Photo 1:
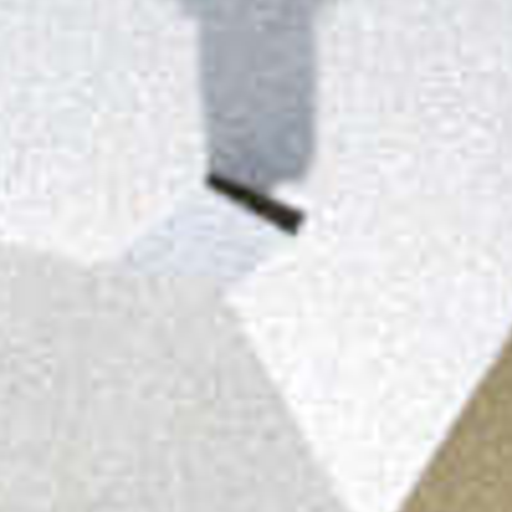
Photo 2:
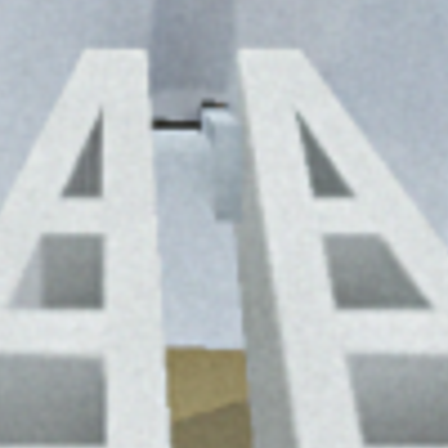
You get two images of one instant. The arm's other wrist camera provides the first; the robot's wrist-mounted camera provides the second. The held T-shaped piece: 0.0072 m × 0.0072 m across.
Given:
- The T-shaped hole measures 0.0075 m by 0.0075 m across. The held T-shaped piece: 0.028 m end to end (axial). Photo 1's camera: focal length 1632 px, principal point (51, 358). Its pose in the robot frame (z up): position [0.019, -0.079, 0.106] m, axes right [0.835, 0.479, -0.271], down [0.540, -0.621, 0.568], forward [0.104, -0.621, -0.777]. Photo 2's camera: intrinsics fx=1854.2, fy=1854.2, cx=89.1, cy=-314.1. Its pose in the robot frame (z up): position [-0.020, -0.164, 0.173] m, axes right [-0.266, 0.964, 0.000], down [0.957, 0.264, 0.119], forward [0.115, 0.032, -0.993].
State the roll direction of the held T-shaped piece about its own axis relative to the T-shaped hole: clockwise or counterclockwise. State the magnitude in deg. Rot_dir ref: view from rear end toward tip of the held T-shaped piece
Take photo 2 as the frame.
3° counterclockwise
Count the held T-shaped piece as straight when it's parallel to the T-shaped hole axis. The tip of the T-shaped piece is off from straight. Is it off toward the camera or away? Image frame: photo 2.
away
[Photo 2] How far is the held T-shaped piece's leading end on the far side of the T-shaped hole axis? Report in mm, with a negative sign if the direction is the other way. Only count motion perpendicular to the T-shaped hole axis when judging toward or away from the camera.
0
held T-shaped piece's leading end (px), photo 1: (231, 252)
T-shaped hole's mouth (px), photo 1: (238, 233)
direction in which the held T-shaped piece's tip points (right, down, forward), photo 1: [0.54, -0.45, 0.71]
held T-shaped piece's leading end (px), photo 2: (184, 149)
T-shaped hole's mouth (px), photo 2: (183, 139)
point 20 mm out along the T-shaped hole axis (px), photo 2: (195, 227)
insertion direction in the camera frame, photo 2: [0.00, -0.12, 0.99]
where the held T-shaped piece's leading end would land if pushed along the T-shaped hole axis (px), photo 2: (183, 139)
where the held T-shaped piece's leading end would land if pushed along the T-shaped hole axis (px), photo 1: (238, 234)
